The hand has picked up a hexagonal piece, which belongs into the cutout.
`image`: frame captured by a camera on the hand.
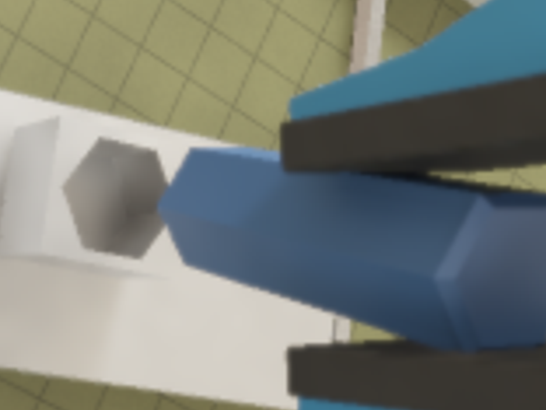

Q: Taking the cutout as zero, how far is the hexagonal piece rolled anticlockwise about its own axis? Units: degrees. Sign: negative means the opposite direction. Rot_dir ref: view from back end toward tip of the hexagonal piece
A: +11

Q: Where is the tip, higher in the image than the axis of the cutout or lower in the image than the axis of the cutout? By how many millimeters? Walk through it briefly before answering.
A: Tip at (212,205), cutout at (120,198)
Gap along the axis ≈ 24.4 mm
Pushed straight in, it lands at (124,214)
Its miss has a component of 15.8 px toward the bottom of the picture
Scale that way ≈ 7.13 px/mm
Offset = 15.8 / 7.13 = 2.2 mm
Answer: Lower, 2.2 mm

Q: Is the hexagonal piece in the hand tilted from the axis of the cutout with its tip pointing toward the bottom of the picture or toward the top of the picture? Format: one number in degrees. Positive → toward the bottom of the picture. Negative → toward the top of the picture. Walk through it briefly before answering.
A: Tip at (212,205)
50 mm back along its center line: (474,266)
If it were straight, that would be at (487,178)
The difference has a component of 86.6 px toward the bottom of the picture
At about 10.78 px/mm, that's 86.6 / 10.78 = 8.0 mm
Its back end leans asin(8.0 / 50) = 9° that way, so its tip points toward the top of the picture
Answer: -9

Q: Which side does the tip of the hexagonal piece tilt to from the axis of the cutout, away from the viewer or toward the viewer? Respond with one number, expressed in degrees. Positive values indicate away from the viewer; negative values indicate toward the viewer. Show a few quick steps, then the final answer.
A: If it were straight, the hexagonal piece would be seen about 31° from end-on
It's seen about 30° from end-on
Its back end leans 31 - 30 = 1° toward the viewer, so its tip points away from the viewer
Answer: +1

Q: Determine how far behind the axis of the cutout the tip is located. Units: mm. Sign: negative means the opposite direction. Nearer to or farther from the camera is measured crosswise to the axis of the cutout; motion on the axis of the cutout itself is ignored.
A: +0.4

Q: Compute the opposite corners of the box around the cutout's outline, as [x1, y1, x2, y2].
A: [64, 138, 174, 258]
